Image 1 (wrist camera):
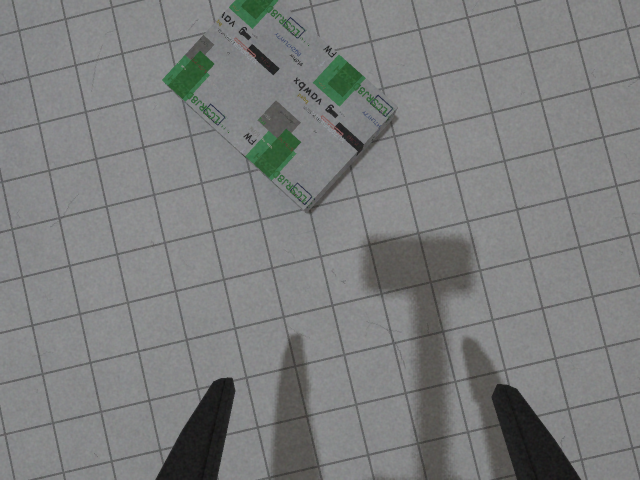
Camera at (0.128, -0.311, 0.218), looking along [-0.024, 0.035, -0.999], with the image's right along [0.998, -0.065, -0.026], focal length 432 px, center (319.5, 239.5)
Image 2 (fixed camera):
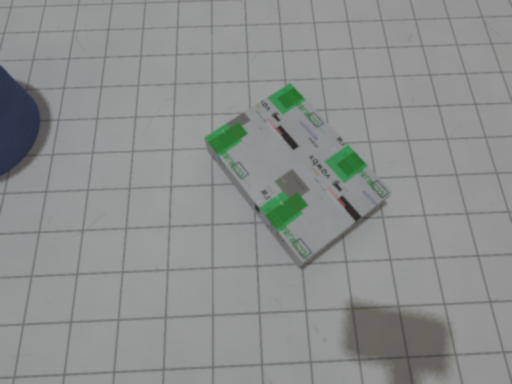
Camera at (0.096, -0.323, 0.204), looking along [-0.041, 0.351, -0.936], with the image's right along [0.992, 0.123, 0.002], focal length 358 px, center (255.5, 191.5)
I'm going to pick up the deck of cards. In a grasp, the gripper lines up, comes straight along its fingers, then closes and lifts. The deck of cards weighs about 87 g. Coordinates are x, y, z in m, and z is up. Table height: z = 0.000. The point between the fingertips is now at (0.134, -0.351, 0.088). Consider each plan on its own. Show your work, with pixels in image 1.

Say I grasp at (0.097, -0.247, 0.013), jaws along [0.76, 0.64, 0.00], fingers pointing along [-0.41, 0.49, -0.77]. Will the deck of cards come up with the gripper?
Open fingertips: (202, 182) and (317, 71)
Their height above the table: 0.013 m
Way in: a finger hits the deck of cards at (331, 76).
Answer: No.

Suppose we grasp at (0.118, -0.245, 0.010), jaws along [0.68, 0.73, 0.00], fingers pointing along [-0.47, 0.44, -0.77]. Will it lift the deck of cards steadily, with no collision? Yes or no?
Open fingertips: (253, 180) and (352, 59)
Their height above the table: 0.010 m
Way in: clear.
The fingers overlap it by 0.014 m from their tips.
Width at the pads: 0.065 m
Once gripped, the pads press on it head-on.
Weight: about 87 g
Center of mass: (281, 100)
The pads can hold that.
Answer: Yes
